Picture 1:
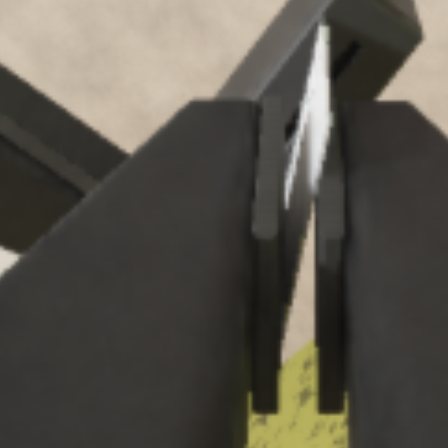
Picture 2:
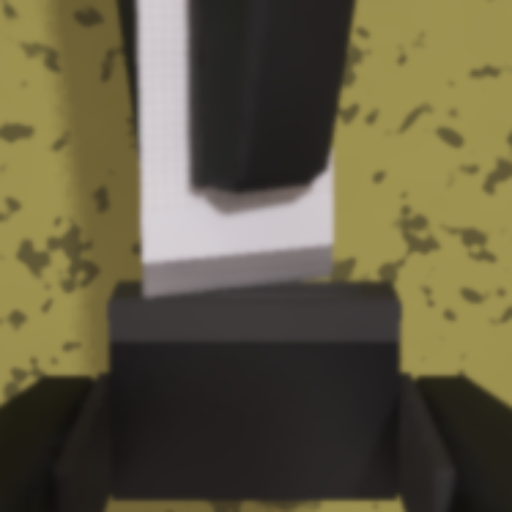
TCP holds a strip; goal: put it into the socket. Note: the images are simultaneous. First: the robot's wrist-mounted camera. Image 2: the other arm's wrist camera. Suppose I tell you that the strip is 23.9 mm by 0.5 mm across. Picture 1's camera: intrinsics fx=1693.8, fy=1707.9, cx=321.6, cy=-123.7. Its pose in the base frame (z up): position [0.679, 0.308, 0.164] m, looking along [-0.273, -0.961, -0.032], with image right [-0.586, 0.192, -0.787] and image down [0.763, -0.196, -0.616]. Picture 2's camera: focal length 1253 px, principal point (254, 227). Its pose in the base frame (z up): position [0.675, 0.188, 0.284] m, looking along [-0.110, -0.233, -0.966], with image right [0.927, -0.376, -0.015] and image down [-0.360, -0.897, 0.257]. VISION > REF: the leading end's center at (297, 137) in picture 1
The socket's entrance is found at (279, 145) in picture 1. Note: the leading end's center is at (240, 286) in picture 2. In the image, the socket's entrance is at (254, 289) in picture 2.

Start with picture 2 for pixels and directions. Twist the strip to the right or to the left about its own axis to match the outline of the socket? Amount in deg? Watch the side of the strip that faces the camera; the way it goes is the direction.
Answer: 25° left
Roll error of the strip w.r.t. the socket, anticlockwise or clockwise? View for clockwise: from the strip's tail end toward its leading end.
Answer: Anticlockwise
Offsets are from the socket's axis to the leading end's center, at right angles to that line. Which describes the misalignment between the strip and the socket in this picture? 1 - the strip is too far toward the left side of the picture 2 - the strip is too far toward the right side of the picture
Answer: 1
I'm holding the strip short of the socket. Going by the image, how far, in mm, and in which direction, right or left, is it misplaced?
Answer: 1.6 mm, left
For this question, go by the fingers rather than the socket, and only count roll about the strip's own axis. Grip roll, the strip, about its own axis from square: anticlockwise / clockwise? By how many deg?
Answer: 11° clockwise
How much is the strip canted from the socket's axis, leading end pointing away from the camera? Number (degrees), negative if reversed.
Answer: 0
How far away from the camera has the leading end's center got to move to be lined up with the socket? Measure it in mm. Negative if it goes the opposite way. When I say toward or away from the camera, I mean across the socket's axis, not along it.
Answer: -0.9
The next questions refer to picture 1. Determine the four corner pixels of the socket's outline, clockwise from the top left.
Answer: (352, 41), (361, 47), (207, 247), (199, 240)
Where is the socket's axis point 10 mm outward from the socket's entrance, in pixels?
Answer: (278, 178)
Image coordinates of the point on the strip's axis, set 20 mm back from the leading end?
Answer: (296, 209)
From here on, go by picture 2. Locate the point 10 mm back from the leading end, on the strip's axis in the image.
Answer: (240, 201)
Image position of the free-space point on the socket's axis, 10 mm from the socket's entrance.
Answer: (254, 204)
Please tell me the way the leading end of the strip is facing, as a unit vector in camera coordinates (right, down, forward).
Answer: [0.00, 0.98, 0.19]
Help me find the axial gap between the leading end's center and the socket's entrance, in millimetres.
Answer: 0.1
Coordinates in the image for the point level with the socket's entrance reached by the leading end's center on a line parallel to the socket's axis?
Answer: (240, 287)
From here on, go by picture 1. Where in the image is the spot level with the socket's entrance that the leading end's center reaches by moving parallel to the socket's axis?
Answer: (297, 137)
